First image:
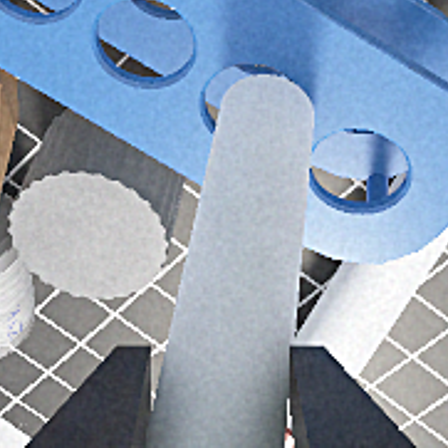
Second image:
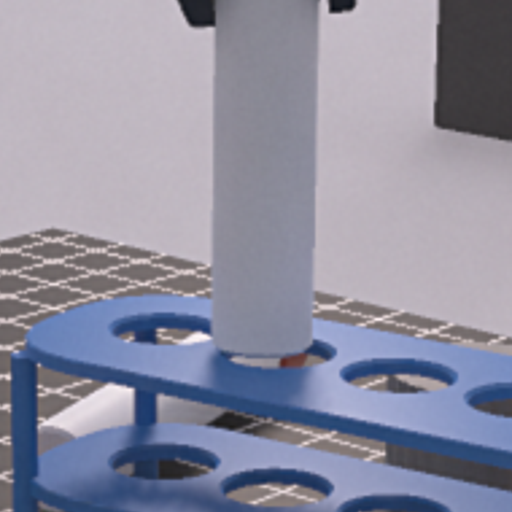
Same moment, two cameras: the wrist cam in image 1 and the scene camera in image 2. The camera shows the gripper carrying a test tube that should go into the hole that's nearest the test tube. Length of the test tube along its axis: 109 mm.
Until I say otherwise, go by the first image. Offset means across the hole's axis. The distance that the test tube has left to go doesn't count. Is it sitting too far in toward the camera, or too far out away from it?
Too far in toward the camera
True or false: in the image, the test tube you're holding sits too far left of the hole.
False
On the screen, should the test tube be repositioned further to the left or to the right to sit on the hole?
It should be repositioned further to the left.
